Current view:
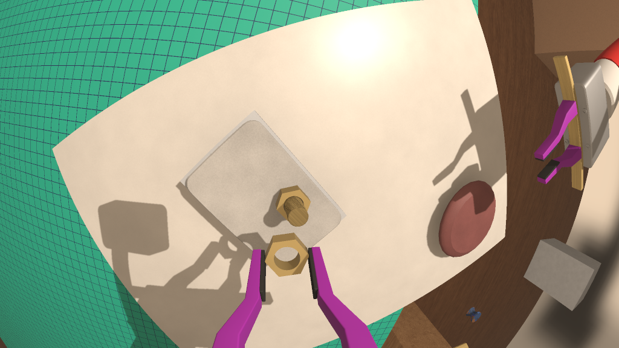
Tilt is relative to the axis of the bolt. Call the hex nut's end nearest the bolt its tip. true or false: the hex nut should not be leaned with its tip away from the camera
true
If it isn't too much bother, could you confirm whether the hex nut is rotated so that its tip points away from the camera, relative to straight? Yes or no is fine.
Yes
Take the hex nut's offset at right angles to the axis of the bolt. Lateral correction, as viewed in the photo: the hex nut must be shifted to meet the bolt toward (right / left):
Right
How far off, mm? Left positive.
11.4 mm
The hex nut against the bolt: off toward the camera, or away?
away
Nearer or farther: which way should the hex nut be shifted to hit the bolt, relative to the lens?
Nearer
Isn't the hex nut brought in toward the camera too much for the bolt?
No
